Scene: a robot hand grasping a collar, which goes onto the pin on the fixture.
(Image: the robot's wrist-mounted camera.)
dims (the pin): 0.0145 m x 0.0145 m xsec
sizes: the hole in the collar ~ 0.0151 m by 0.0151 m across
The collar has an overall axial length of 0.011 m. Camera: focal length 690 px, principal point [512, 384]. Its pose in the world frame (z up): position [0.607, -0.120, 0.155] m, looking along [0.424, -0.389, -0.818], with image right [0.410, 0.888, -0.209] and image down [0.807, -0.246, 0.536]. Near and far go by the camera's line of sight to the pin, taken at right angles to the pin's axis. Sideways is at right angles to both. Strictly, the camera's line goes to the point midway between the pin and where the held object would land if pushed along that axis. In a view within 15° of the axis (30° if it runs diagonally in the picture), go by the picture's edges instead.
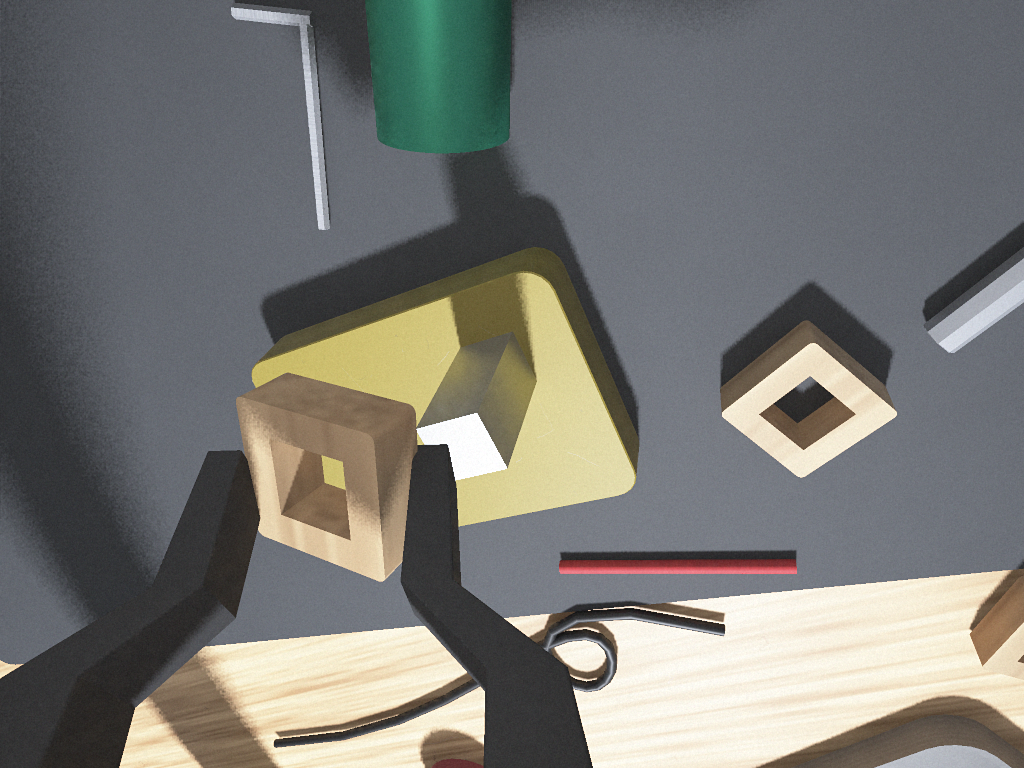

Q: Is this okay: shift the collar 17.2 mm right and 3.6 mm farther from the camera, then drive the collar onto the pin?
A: No. Swing the collar's back end 17 degrees right, pivoting on its leading end. Roll it 23 degrees counterclockwise, as seen from its back end. Then make that move, and push it straight on.
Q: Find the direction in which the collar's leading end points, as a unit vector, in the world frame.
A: [0.23, 0.18, -0.96]
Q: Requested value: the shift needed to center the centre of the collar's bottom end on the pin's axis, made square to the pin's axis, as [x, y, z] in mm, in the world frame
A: [15.6, 8.1, 0.0]
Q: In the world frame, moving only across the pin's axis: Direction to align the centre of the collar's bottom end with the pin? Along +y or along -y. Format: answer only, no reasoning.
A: +y
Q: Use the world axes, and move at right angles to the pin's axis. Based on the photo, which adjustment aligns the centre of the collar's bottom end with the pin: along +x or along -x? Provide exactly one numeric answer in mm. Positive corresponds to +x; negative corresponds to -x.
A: +15.6
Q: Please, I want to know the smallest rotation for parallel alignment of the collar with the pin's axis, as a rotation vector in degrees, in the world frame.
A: [-10, 13, 0]
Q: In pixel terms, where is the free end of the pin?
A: [461, 449]
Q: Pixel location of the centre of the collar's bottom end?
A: [353, 458]
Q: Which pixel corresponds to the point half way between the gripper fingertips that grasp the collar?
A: [336, 469]
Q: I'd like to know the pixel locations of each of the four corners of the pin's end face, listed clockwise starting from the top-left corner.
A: [415, 429], [476, 412], [507, 468], [447, 482]
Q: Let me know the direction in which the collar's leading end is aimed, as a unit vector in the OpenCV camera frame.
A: [0.45, -0.37, 0.81]
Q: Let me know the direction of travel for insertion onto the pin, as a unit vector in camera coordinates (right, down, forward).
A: [0.21, -0.54, 0.82]
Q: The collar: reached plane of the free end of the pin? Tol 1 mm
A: No
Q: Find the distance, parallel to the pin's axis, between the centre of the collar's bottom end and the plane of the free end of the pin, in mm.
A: 19.3 mm
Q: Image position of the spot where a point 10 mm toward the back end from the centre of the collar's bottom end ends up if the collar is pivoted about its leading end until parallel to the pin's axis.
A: [329, 495]
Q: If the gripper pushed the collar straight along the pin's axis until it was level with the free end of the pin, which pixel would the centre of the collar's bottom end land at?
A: [392, 397]
